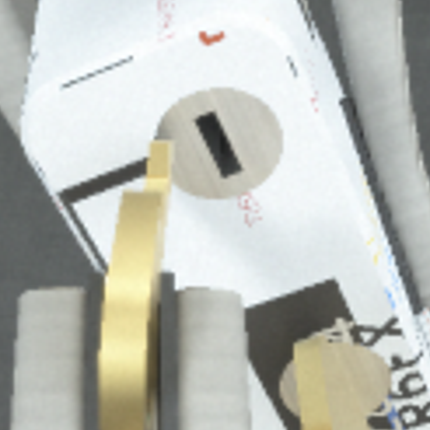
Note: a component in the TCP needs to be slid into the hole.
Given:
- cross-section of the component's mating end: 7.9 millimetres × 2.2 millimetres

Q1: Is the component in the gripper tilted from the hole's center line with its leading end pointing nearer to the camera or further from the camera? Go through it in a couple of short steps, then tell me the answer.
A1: Leading end at [162, 150]
30 mm back along its center line: [141, 307]
If it were straight, that would be at [162, 332]
The difference has a component of 24.4 px nearer to the camera
At about 8.8 px/mm, that's 24.4 / 8.8 = 2.8 mm
Its back end leans asin(2.8 / 30) = 5° that way, so its leading end points further from the camera
So: further
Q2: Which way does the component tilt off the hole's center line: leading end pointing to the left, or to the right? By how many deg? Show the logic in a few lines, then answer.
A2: Leading end at [162, 150]
30 mm back along its center line: [141, 307]
If it were straight, that would be at [162, 332]
The difference has a component of 18.8 px to the left
At about 11.41 px/mm, that's 18.8 / 11.41 = 1.6 mm
Its back end leans asin(1.6 / 30) = 3° that way, so its leading end points to the right
So: right, 3 degrees
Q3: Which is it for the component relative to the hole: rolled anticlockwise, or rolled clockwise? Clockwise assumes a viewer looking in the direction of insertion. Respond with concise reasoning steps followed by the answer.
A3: Across its leading end, its midline runs from [151, 149] to [172, 150]
Matched to the hole, that would run from [152, 153] to [171, 146]
So it's rolled about 25° clockwise
So: clockwise
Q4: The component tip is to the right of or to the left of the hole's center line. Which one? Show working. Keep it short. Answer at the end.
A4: Leading end at [162, 150], hole at [218, 145]
Gap along the axis ≈ 1.4 mm
Pushed straight in, it lands at [162, 142]
Its miss has a component of 56.3 px to the left
Scale that way ≈ 9.36 px/mm
Offset = 56.3 / 9.36 = 6.0 mm
So: left
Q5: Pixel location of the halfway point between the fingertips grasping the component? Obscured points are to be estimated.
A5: [131, 326]
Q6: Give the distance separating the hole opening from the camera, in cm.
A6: 13.7 cm
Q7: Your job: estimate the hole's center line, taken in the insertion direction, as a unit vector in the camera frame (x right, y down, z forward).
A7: [0.01, -0.66, 0.75]
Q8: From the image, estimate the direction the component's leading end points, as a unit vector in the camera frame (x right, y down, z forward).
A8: [0.07, -0.59, 0.80]
